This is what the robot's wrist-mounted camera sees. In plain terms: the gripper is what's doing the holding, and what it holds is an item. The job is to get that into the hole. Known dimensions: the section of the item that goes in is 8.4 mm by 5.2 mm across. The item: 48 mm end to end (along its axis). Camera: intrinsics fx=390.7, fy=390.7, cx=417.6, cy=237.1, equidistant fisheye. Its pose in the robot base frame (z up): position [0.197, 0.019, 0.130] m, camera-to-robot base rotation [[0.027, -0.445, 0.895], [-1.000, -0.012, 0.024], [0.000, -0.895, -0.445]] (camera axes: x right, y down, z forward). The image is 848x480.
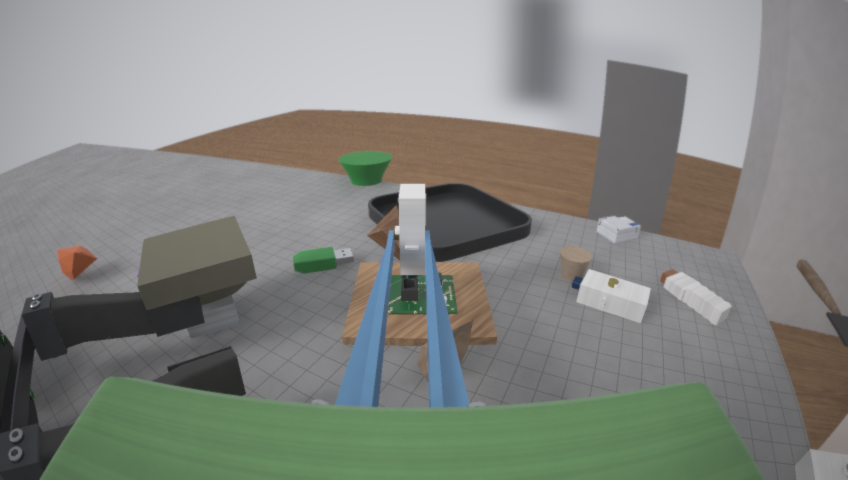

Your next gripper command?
Shift the item 1.8 mm left and 1.8 mm towards the camera. Then push it straight in.
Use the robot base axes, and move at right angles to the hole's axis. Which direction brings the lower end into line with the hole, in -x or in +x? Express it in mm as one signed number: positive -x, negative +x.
1.9
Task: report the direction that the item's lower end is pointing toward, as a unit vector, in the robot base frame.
[0.00, 0.00, -1.00]
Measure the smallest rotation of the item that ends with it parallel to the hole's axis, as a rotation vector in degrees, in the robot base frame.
[0, 0, 0]
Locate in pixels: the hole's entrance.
(409, 283)
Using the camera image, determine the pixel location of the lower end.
(412, 274)
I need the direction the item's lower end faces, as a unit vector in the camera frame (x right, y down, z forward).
[0.00, 0.89, 0.45]
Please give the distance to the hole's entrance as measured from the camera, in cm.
21.1 cm
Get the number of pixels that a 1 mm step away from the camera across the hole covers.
1.0
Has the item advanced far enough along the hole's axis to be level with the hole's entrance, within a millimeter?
No
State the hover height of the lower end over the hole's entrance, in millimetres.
4.5
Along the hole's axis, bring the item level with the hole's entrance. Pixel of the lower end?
(412, 281)
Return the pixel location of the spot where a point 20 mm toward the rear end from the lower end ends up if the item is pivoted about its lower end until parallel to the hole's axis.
(412, 241)
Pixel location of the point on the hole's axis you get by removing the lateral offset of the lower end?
(409, 276)
